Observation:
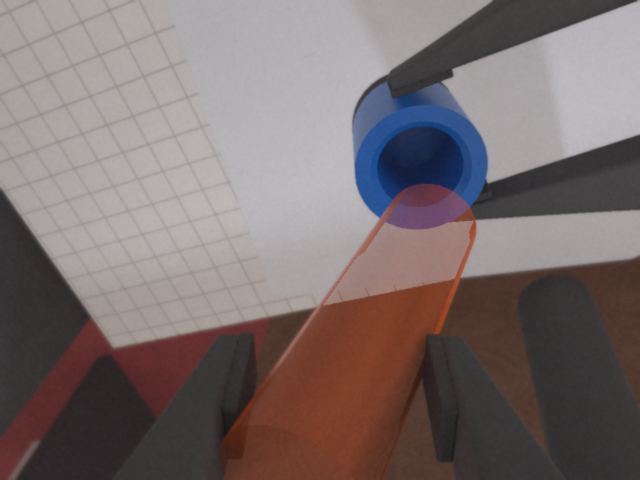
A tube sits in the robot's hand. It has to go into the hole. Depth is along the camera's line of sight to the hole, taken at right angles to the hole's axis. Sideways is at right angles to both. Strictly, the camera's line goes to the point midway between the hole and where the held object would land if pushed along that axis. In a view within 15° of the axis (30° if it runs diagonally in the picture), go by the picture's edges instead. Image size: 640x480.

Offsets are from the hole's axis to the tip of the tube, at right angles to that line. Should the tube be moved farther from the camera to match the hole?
No
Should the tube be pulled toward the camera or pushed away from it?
pulled
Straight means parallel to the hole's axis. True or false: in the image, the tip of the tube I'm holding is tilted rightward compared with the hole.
True
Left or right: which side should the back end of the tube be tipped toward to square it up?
Right
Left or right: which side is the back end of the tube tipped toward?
Left
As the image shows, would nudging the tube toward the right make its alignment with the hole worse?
No
